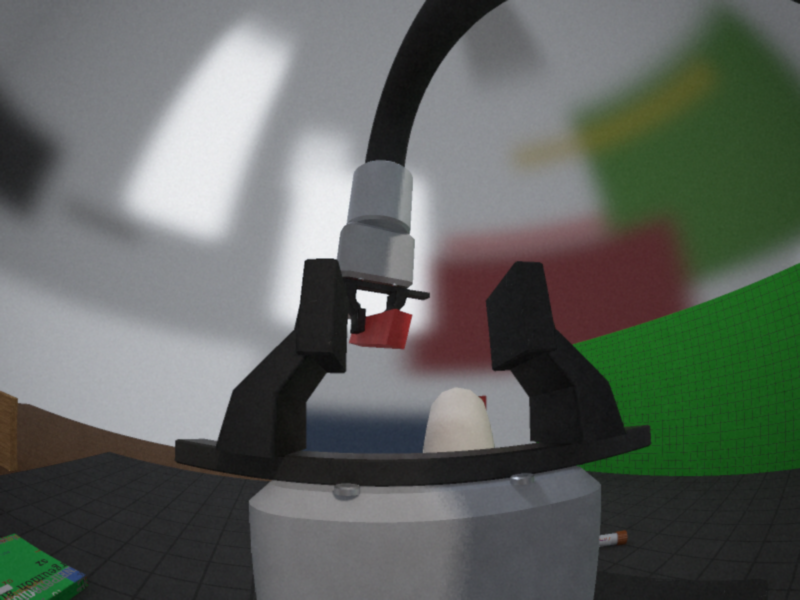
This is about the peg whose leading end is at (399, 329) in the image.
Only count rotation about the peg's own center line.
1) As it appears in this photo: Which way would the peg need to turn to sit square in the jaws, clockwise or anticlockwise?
Anticlockwise
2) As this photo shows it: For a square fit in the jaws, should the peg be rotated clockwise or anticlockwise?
Anticlockwise
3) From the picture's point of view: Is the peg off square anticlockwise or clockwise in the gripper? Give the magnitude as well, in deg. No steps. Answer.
9° clockwise
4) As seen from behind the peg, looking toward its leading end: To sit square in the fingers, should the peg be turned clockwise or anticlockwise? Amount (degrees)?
9° clockwise
